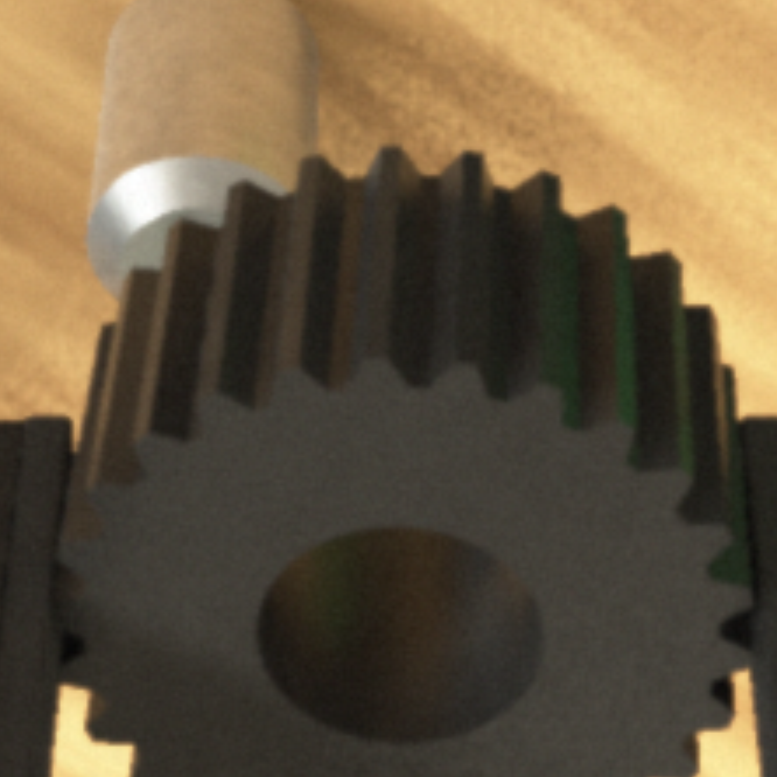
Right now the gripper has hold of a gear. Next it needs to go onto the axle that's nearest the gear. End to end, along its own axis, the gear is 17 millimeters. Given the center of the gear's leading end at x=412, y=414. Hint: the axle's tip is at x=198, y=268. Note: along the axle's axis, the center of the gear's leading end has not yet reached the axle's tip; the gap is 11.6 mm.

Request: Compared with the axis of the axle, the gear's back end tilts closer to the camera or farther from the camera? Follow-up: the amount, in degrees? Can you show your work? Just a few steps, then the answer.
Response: Leading end at x=412, y=414
10 mm back along its center line: x=405, y=539
If it were straight, that would be at x=413, y=551
The difference has a component of 11.3 px closer to the camera
At about 14.17 px/mm, that's 11.3 / 14.17 = 0.8 mm
Its back end leans asin(0.8 / 10) = 5° that way, so its leading end points farther from the camera
=> 5° closer

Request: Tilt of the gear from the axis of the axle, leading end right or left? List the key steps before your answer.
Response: Leading end at x=412, y=414
10 mm back along its center line: x=405, y=539
If it were straight, that would be at x=413, y=551
The difference has a component of 8.1 px left
At about 19.97 px/mm, that's 8.1 / 19.97 = 0.4 mm
Its back end leans asin(0.4 / 10) = 2° that way, so its leading end points right
=> right
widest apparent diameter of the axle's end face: 157 px
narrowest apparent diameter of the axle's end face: 118 px
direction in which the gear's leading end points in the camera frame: [0.04, -0.55, 0.84]
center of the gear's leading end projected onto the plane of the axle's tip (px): x=412, y=269
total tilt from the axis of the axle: 5°
